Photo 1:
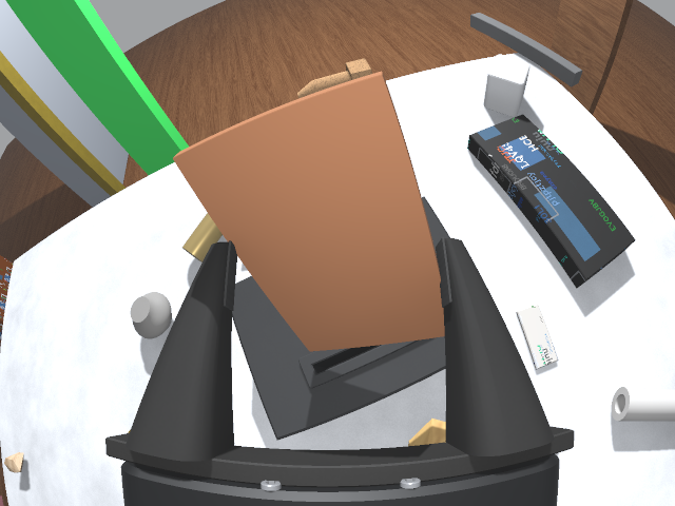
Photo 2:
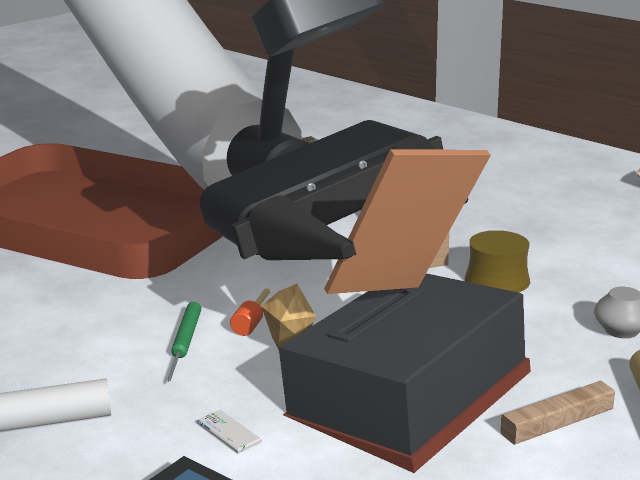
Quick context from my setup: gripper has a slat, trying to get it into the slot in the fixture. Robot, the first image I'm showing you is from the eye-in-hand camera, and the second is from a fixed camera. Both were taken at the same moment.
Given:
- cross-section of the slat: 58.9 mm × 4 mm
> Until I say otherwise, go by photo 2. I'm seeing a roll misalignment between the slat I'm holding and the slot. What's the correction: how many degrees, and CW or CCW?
24° CCW

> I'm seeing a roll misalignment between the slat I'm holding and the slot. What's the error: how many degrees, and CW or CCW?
24° CW

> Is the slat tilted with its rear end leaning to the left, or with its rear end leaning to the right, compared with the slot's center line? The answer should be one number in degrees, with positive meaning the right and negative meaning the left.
25

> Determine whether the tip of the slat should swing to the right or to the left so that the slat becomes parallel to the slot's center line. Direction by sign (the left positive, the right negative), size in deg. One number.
-25

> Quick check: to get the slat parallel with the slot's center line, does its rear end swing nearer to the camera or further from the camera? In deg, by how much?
19° further

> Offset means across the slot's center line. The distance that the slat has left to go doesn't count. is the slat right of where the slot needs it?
no

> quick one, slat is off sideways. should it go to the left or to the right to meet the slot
to the right

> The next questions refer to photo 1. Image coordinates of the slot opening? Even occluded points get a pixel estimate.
(375, 342)

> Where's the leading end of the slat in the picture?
(377, 341)

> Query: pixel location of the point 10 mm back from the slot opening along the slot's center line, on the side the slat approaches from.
(374, 339)

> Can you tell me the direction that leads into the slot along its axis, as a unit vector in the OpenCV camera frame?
[0.15, 0.36, 0.92]

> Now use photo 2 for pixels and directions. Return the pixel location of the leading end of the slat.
(372, 288)

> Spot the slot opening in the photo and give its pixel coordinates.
(377, 310)

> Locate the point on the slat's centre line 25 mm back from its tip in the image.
(389, 254)

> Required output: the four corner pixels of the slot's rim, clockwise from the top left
(340, 331), (405, 289), (411, 291), (347, 333)

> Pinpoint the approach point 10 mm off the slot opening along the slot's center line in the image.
(375, 293)

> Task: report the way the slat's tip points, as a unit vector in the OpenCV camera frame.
[-0.33, 0.73, 0.59]

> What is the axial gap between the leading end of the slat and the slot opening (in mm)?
13.2

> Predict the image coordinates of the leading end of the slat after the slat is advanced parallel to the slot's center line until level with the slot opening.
(374, 310)

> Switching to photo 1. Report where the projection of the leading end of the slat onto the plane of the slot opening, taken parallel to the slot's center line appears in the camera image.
(378, 344)

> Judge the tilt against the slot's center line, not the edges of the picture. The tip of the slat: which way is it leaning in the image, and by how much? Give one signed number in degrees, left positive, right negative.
-13°

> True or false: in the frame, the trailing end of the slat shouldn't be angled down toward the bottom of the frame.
False

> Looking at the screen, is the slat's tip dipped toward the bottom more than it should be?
Yes
